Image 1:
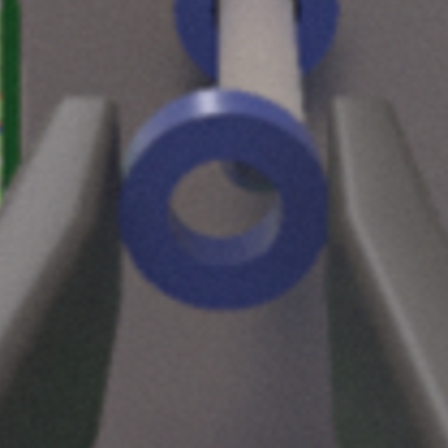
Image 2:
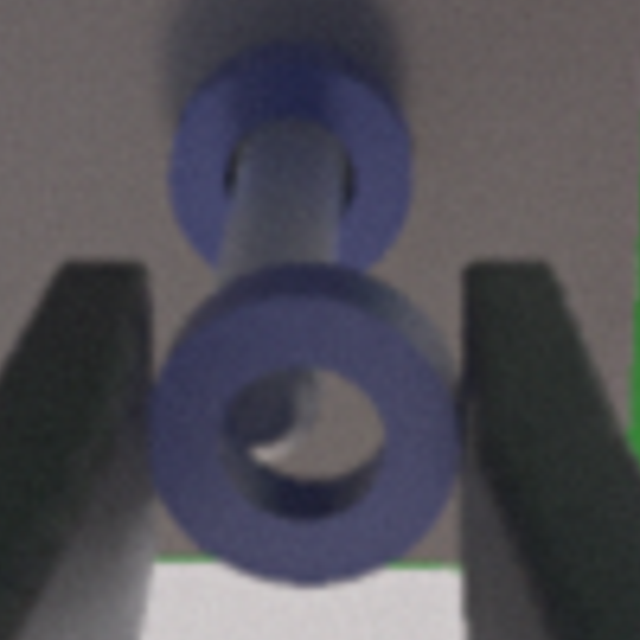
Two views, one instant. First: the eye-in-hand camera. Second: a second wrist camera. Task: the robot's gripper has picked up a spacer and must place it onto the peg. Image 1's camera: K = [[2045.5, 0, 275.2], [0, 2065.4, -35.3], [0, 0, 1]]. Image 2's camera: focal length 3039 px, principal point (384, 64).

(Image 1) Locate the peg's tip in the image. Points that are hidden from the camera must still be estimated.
(262, 157)

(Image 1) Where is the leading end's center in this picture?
(222, 185)

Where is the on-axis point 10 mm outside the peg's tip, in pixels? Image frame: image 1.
(264, 215)

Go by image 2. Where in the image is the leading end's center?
(310, 402)

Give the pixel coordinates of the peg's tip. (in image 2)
(254, 409)

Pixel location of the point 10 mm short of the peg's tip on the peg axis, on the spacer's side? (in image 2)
(240, 498)

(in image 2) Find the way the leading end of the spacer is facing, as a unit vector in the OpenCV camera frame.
[0.06, -0.29, 0.96]

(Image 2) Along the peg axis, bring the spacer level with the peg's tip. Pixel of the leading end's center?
(312, 385)

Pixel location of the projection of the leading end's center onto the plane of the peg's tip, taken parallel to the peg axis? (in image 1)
(222, 174)

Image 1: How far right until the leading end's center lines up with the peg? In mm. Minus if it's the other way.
2.8

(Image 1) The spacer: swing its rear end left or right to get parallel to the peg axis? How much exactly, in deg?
Left, 2°

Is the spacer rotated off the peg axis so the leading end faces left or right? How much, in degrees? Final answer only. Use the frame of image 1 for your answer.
Left, 2°

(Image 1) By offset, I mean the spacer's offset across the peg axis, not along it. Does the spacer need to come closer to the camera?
Yes.

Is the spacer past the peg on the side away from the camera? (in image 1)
Yes

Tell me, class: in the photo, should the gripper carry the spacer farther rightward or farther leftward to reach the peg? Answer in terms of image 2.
It should carry it farther leftward.

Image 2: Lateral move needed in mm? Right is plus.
-2.6 mm
